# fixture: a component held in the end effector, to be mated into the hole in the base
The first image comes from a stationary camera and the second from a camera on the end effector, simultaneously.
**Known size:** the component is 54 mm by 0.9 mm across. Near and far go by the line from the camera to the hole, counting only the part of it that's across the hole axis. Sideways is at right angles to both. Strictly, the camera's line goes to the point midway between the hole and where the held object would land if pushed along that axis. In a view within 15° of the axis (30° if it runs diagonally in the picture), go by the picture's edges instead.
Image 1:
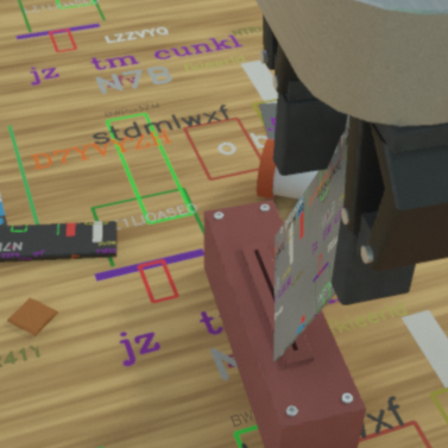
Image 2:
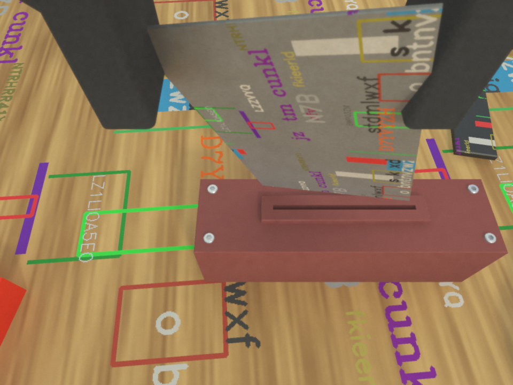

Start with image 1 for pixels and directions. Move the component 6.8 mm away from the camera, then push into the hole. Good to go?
No. Swing the component's rear end 16° left and 14° away from the camera, pivoting on its bottom. Twist it 15° counterclockwise, as seen from its rear end. Then make that move, and push it straight in.

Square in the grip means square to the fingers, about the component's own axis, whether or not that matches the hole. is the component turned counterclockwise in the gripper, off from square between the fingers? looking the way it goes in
no
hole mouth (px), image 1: [274, 297]
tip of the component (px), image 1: [275, 296]
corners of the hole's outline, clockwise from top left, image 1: [253, 250], [258, 249], [298, 349], [293, 350]
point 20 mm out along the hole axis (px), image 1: [277, 263]
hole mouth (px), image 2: [344, 207]
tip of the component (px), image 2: [330, 191]
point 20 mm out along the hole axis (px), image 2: [356, 179]
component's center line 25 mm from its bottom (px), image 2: [319, 165]
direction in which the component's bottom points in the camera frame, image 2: [0.32, 0.32, 0.89]
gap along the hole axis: 8.0 mm
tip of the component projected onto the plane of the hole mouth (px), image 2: [327, 202]
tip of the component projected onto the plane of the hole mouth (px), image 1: [274, 310]

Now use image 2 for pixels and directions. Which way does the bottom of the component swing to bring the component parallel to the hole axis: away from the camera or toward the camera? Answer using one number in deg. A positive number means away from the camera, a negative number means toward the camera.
-17

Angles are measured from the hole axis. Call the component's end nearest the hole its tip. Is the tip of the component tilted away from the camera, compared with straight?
Yes
